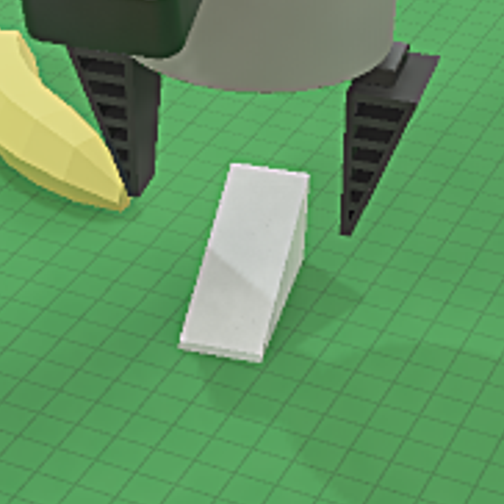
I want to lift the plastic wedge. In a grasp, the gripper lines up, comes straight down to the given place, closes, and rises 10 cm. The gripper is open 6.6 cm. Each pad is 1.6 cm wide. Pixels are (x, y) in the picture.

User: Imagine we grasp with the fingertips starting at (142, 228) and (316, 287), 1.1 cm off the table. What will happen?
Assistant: It's held firmly, and lifts cleanly.
